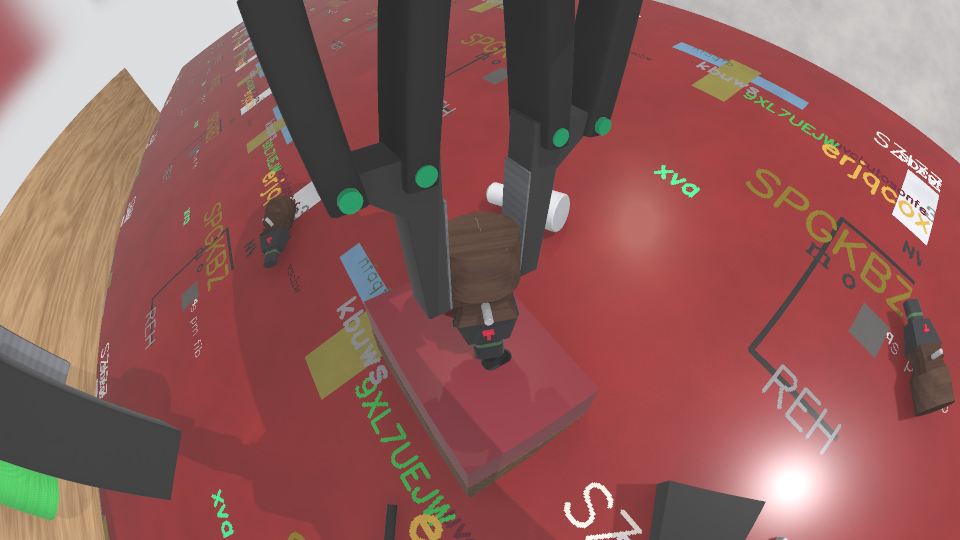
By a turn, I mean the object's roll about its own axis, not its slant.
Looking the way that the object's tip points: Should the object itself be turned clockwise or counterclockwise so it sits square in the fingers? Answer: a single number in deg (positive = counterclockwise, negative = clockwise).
24
